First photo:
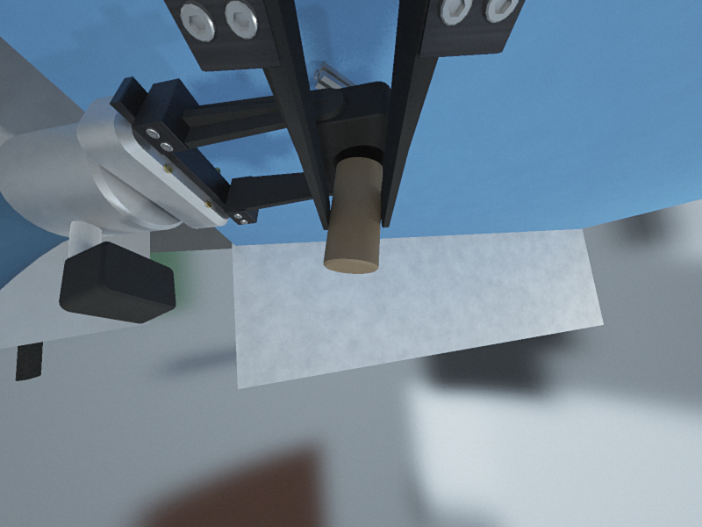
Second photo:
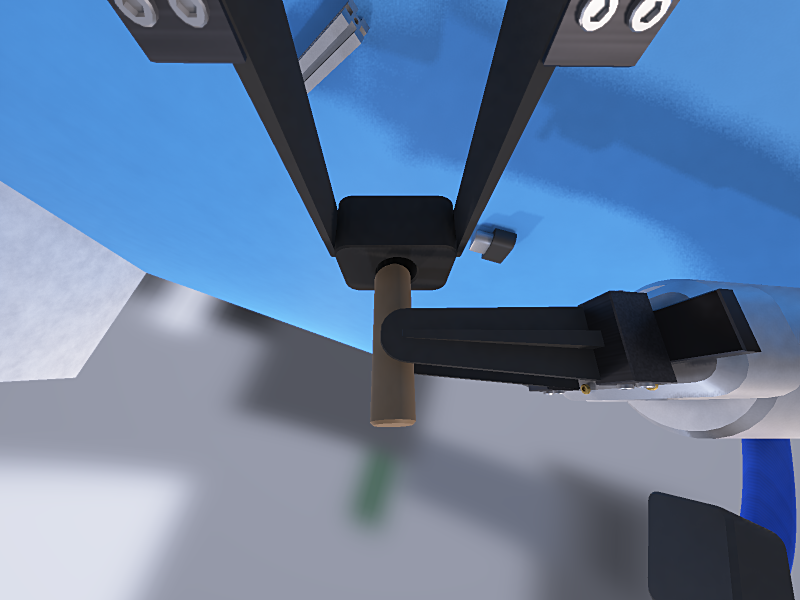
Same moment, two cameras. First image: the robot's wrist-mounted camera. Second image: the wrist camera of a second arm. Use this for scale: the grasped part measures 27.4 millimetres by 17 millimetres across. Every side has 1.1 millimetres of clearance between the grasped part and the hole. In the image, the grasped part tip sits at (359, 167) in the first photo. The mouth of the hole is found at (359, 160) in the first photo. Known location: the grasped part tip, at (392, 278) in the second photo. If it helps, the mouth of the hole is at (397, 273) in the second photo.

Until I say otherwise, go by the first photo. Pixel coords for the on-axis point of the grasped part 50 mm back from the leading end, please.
(353, 241)
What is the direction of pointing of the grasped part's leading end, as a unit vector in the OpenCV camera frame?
[0.08, -0.92, 0.39]
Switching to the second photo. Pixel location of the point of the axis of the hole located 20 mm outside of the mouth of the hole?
(397, 312)
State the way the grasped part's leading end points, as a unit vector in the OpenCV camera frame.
[-0.01, -0.89, 0.46]
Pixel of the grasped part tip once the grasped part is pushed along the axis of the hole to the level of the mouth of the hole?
(392, 273)
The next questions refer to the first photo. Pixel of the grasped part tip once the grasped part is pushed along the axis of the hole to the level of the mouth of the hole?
(359, 163)
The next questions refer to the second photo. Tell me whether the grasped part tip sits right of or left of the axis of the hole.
left
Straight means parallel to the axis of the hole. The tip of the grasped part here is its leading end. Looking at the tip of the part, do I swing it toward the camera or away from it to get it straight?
Toward
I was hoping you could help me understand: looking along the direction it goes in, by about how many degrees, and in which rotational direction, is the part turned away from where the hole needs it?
7.9° clockwise
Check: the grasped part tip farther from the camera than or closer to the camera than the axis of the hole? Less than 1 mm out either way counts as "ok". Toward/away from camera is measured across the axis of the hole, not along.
ok
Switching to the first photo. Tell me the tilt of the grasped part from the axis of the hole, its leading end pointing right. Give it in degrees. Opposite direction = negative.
+6.1
